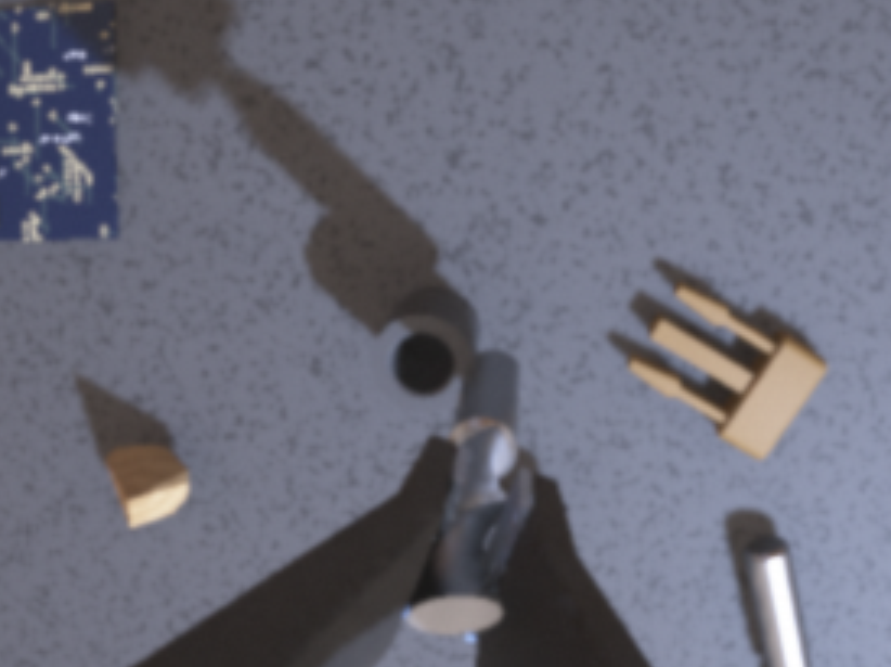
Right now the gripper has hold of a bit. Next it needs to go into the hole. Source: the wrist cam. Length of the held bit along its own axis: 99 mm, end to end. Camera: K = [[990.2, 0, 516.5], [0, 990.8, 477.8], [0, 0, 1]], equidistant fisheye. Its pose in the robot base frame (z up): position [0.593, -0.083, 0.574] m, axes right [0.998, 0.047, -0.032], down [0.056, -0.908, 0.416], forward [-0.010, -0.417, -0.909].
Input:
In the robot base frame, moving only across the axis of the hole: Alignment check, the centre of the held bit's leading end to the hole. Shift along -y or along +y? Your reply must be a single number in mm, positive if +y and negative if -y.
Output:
1.2
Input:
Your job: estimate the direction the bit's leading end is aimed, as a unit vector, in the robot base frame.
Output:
[0.00, 0.00, -1.00]
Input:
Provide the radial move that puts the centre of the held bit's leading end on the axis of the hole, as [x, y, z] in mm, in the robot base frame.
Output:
[-16.3, 1.2, 0.0]
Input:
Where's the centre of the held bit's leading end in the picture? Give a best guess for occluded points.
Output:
(493,375)
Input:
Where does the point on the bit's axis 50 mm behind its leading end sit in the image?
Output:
(478,465)
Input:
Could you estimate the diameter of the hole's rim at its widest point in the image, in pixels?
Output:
63 px
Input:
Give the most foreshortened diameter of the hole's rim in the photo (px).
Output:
59 px
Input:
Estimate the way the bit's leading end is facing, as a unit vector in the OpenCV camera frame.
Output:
[0.03, -0.41, 0.91]
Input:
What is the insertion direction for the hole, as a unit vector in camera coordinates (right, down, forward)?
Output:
[0.03, -0.42, 0.91]
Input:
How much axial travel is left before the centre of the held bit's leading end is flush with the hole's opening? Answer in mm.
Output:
1.1 mm
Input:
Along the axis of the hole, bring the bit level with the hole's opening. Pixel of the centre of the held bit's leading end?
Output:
(494,373)
